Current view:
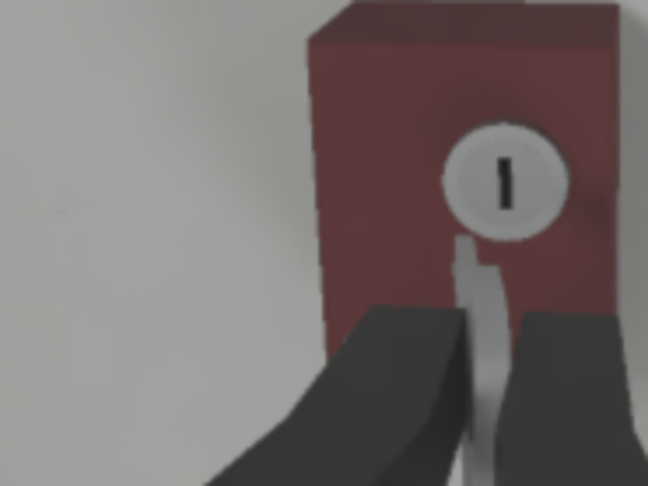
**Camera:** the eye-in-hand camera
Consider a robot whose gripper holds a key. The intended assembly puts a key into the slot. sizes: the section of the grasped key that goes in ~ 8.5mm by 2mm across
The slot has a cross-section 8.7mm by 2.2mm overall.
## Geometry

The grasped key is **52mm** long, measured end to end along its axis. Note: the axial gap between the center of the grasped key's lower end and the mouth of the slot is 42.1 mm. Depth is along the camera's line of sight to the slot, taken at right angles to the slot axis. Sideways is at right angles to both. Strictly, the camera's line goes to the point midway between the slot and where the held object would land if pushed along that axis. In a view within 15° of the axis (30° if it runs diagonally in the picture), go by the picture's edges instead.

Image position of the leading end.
(462, 261)
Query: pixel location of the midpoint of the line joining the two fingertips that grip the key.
(494, 369)
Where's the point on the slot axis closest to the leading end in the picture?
(465, 291)
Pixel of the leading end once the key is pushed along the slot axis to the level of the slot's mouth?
(503, 159)
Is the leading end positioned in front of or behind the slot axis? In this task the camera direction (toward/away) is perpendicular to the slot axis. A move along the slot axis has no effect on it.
In front
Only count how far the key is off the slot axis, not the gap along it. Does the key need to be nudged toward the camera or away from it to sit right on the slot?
Away from it
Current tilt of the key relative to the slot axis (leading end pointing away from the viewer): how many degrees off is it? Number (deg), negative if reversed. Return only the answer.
7
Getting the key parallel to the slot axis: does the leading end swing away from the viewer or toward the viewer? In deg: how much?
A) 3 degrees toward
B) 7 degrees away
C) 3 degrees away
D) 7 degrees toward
D
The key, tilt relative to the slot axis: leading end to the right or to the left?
Left
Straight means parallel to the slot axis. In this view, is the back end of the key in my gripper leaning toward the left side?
No
